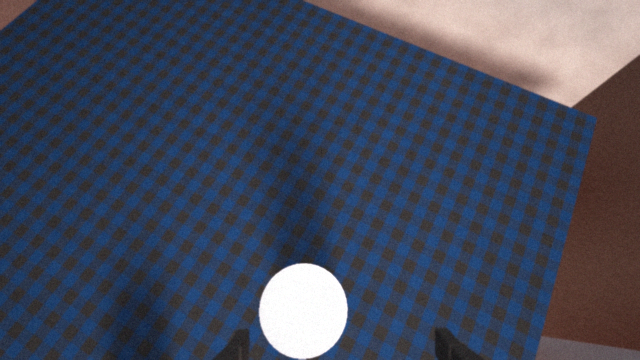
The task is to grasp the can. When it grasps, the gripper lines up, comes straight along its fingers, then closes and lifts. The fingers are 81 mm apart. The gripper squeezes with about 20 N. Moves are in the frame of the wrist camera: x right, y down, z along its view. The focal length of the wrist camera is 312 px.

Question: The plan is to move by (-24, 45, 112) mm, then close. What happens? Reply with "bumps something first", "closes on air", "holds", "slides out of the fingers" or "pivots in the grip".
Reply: holds

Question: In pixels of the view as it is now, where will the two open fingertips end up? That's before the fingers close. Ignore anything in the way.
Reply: (251, 326) and (353, 325)

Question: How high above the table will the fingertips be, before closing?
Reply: 103 mm
